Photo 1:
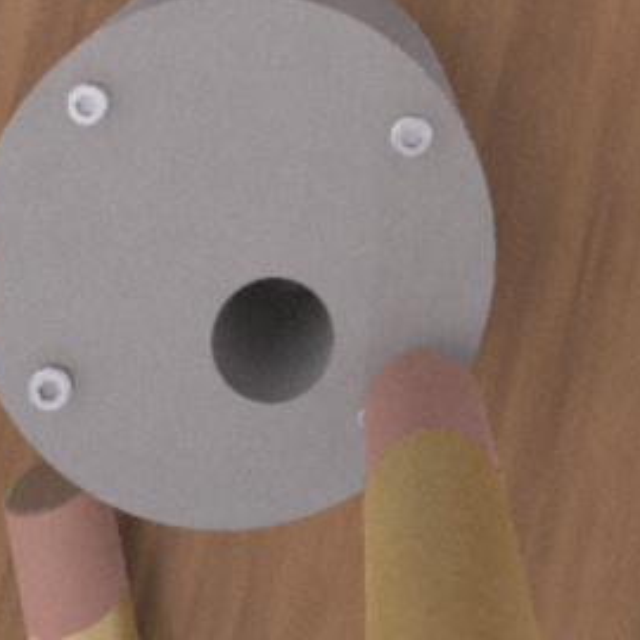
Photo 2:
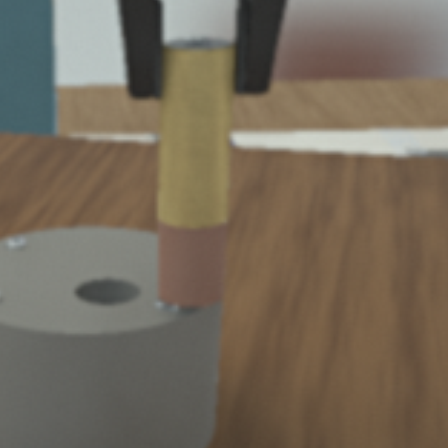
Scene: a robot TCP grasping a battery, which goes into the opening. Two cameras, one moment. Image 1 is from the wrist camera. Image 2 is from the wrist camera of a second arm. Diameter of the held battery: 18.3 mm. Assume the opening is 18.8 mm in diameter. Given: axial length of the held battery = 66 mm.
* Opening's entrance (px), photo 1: (272, 340)
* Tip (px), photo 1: (422, 411)
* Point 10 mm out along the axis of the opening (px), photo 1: (268, 376)
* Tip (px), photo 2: (190, 295)
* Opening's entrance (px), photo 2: (107, 291)
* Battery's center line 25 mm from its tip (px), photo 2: (193, 206)
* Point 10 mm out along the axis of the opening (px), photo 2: (107, 258)
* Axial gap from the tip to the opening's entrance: 2.6 mm
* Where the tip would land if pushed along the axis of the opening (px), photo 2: (190, 304)
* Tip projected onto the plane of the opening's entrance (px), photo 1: (421, 401)

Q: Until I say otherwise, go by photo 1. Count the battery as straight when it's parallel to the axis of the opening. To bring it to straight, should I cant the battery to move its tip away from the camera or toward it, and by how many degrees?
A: Tip toward the camera, 2.4°

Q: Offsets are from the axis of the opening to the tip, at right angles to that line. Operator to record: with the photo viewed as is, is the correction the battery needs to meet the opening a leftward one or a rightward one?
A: Leftward

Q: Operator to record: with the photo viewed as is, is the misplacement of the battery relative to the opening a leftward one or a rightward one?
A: Rightward

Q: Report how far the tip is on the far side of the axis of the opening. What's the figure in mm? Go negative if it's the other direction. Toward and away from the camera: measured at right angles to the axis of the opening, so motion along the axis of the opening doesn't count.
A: 10.1

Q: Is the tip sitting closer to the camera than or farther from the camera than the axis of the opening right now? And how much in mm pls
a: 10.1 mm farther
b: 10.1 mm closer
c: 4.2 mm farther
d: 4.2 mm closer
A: a
